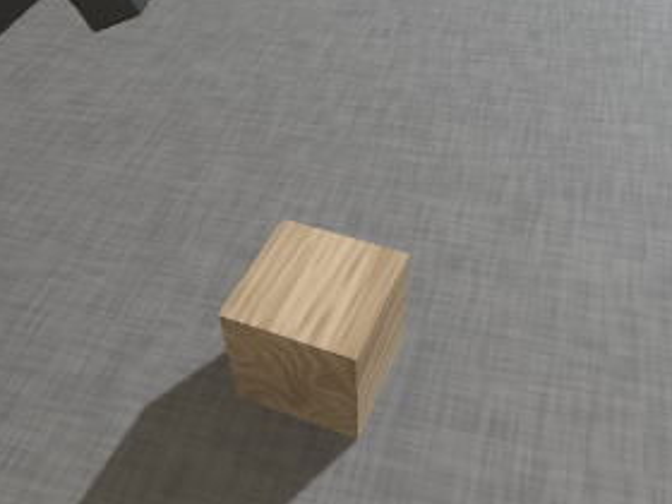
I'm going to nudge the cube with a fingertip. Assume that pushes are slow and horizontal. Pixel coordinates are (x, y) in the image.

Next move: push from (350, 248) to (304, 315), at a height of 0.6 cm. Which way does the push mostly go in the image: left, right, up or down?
down

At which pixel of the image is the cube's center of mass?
(320, 327)

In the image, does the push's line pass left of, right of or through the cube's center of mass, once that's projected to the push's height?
Left of it

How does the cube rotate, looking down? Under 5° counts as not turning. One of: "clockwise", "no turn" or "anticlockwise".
anticlockwise
